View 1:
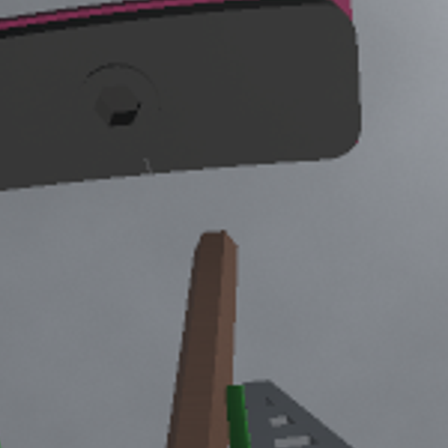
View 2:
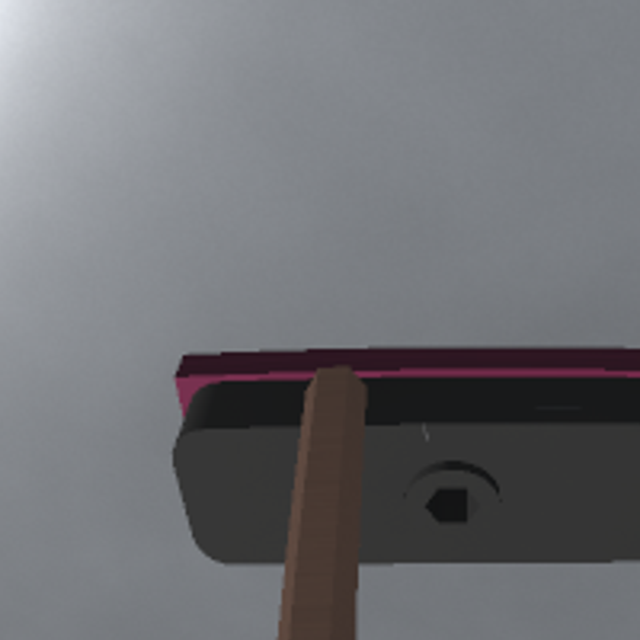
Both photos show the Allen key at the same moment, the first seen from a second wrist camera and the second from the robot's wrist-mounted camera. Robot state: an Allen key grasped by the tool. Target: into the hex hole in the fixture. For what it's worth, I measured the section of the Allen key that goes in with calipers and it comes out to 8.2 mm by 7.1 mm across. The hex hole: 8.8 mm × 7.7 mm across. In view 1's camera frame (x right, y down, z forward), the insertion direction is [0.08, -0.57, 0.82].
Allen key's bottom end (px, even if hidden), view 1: [216, 247]
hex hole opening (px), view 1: [117, 105]
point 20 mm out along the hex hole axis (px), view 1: [106, 137]
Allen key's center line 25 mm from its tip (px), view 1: [210, 311]
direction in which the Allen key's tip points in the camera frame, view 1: [0.13, -0.57, 0.81]
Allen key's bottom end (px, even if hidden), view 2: [336, 386]
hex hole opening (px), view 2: [452, 506]
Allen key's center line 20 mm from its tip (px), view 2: [327, 483]
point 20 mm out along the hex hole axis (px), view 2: [451, 600]
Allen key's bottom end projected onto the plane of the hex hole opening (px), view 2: [341, 362]
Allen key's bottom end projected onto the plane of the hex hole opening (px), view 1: [215, 235]

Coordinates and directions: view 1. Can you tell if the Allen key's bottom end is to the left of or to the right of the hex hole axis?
right

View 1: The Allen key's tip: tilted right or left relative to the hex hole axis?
right

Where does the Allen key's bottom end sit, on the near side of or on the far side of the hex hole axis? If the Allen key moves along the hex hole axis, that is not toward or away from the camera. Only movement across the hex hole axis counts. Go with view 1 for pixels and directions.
far side

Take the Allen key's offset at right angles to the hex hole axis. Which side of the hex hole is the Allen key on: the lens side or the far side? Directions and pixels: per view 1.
the far side

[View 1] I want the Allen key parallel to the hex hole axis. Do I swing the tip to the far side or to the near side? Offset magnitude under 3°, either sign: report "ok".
ok

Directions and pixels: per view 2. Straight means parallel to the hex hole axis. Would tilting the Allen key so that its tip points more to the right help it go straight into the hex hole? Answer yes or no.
yes

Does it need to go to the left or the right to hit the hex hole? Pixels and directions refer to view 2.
right

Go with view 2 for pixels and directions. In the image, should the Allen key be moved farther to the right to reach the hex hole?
Yes
